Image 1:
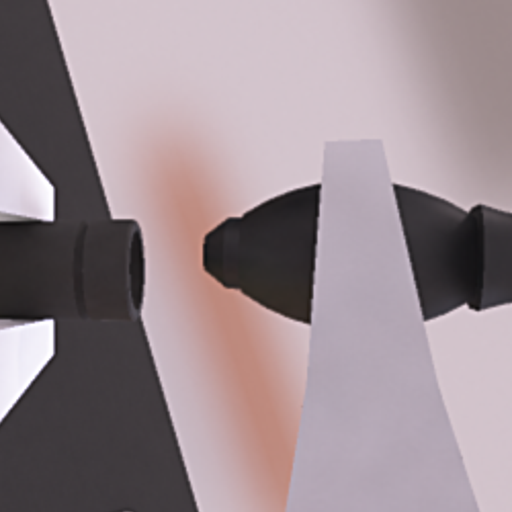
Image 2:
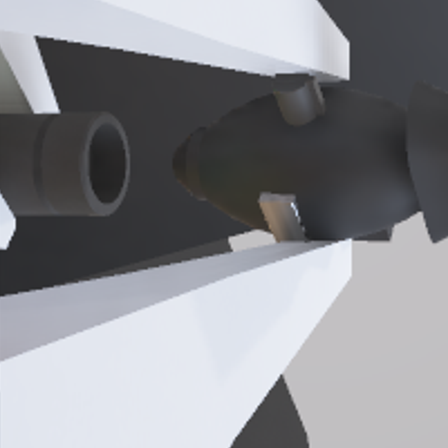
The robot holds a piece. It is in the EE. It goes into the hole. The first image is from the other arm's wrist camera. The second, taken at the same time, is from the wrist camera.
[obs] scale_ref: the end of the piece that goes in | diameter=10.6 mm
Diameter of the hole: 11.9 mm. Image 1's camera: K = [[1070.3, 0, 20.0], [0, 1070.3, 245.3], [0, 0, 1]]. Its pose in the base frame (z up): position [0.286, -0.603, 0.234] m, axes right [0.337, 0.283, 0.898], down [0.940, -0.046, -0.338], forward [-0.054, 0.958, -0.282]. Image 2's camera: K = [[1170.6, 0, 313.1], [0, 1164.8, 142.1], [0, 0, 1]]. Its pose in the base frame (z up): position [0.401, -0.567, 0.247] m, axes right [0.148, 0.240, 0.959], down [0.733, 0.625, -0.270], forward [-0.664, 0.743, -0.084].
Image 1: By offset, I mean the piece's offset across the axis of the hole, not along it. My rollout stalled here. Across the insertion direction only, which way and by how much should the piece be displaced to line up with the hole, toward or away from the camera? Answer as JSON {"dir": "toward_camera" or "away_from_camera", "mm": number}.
{"dir": "toward_camera", "mm": 3.0}
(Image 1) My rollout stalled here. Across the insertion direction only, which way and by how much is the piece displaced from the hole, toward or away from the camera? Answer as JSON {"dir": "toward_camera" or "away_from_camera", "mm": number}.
{"dir": "away_from_camera", "mm": 3.0}
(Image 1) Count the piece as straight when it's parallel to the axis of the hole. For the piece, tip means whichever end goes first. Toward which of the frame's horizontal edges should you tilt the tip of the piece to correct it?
Toward the bottom edge
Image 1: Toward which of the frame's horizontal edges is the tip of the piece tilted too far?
Toward the top edge
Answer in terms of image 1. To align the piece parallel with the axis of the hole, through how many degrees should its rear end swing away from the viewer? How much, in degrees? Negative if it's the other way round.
+1
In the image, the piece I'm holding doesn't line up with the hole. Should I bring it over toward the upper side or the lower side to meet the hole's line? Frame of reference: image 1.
lower
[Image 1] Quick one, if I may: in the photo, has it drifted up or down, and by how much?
Up, 2.5 mm
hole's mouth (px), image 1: [136, 270]
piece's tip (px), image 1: [205, 252]
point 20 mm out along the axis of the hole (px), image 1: [275, 269]
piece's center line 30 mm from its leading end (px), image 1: [420, 257]
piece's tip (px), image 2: [180, 163]
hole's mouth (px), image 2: [107, 163]
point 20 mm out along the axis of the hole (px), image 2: [237, 162]
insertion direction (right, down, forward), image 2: [-0.95, 0.01, 0.30]
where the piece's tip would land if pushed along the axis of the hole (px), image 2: [120, 164]
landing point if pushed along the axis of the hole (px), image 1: [140, 253]
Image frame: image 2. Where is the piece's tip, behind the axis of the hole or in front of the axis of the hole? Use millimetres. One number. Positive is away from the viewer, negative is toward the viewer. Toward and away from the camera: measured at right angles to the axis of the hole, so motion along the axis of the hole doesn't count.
+4.0
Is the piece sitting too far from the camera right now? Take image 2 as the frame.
Yes
